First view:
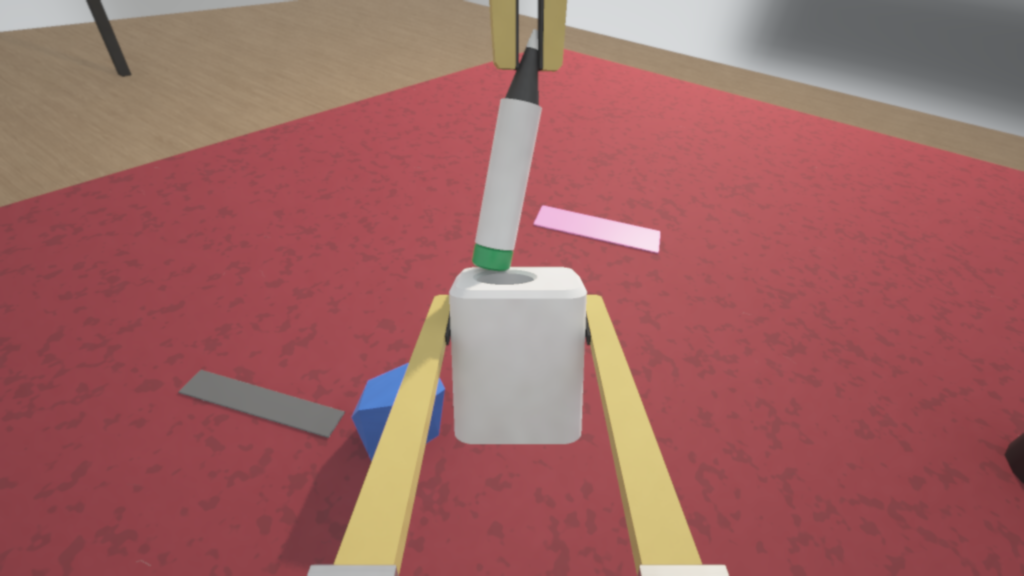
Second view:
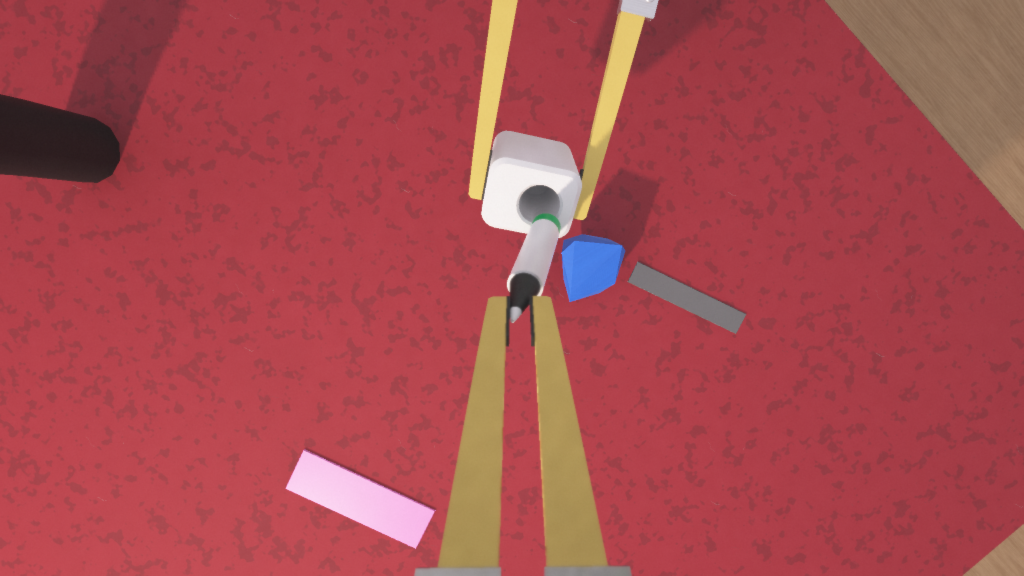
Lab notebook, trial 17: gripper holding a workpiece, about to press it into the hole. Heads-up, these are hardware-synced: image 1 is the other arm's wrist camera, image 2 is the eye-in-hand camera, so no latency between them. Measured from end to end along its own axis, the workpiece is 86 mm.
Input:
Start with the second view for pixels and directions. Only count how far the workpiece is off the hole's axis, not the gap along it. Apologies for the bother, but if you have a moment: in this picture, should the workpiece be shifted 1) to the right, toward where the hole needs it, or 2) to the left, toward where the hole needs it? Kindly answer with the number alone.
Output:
2
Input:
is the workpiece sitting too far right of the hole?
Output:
yes
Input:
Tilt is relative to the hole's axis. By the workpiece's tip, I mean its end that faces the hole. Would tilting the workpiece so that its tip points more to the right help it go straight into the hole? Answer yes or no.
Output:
no
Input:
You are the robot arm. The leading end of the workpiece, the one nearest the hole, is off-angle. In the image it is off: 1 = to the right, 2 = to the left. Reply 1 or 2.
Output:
1
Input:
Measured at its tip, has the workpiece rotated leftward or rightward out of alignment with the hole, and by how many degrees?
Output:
Rightward, 11°
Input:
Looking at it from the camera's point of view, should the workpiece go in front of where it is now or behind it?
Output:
front
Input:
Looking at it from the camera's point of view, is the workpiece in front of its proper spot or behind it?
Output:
behind
